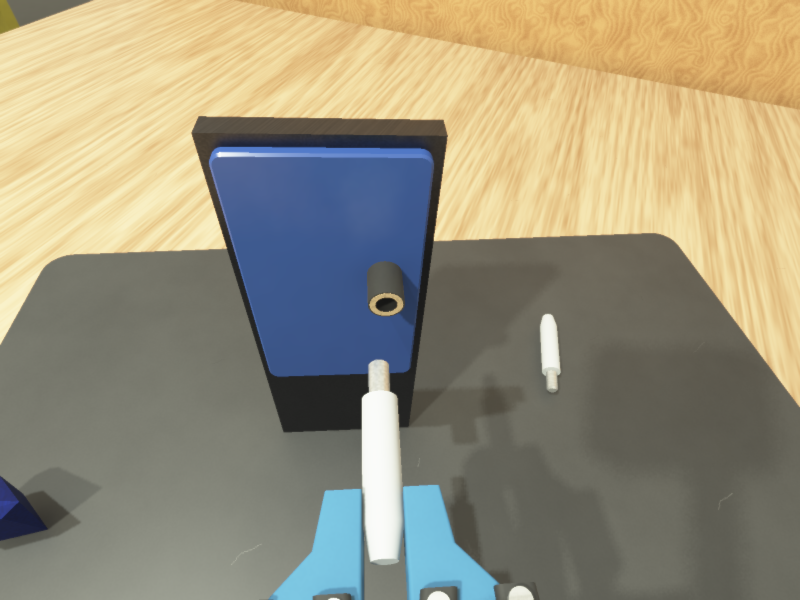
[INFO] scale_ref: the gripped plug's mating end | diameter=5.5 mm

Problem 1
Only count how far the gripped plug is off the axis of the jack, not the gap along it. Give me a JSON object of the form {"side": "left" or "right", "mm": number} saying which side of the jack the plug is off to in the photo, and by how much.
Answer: {"side": "left", "mm": 3.0}

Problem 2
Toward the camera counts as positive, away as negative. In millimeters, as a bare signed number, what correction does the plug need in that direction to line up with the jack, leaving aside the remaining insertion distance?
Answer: 8.4
